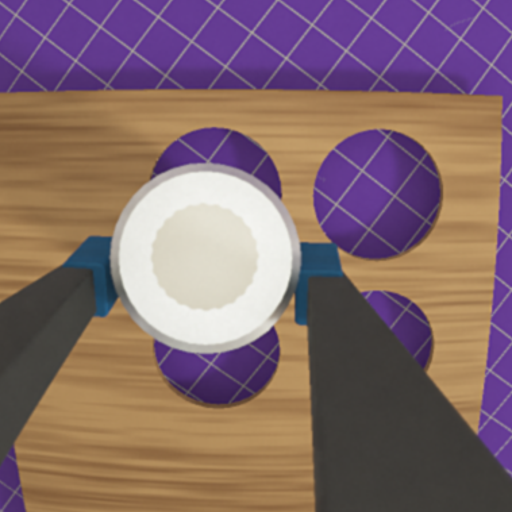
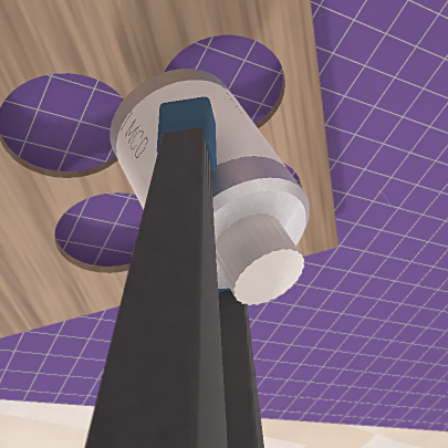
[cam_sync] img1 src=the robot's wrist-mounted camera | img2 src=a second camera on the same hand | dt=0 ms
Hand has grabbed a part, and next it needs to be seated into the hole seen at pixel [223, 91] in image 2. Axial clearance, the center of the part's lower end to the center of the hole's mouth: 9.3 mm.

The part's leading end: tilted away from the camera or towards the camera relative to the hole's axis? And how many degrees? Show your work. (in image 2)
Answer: If it were straight, the part would be seen about 37° from end-on
It's seen about 42° from end-on
Its rear end leans 42 - 37 = 5° away from the camera, so its leading end points towards the camera
Answer: 5° towards
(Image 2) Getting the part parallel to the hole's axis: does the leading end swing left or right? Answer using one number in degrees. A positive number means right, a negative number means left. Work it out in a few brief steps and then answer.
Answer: Leading end at (171, 120)
50 mm back along its center line: (247, 242)
If it were straight, that would be at (197, 249)
The difference has a component of 50.5 px right
At about 4.32 px/mm, that's 50.5 / 4.32 = 11.7 mm
Its rear end leans asin(11.7 / 50) = 14° that way, so its leading end points left
Answer: 14
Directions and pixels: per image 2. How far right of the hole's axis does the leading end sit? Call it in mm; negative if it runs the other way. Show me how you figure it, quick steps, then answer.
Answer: Leading end at (171, 120), hole at (223, 91)
Gap along the axis ≈ 9.3 mm
Pushed straight in, it lands at (167, 100)
Its miss has a component of 56.8 px left
Scale that way ≈ 3.49 px/mm
Offset = 56.8 / 3.49 = 16.3 mm
Answer: -16.3
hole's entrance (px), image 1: (214, 194)
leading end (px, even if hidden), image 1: (207, 260)
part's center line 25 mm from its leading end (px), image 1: (206, 259)
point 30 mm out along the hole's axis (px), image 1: (204, 210)
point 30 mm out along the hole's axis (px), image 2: (242, 156)
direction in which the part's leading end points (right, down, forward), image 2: [-0.48, -0.64, 0.60]
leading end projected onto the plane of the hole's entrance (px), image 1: (209, 253)
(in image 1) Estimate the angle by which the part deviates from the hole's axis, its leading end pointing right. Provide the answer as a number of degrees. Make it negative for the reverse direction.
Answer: -5
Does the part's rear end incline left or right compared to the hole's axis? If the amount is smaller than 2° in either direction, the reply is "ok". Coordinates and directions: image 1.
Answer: right
